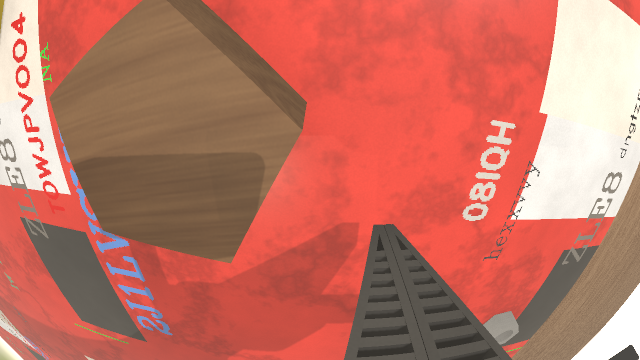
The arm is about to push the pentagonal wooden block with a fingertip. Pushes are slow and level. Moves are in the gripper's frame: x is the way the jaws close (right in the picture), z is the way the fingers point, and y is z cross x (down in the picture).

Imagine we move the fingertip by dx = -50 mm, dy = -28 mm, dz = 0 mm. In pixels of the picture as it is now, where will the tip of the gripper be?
(234, 168)

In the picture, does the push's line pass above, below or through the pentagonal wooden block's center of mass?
Through it

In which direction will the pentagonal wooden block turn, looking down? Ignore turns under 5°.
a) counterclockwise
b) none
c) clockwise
b

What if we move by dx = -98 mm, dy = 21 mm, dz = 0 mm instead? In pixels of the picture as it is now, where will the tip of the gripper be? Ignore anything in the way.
(154, 265)

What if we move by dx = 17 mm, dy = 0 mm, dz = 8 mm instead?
(417, 223)

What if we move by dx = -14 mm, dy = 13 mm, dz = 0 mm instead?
(341, 262)

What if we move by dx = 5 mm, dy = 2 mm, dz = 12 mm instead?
(386, 223)

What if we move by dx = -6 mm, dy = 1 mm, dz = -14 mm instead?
(371, 266)
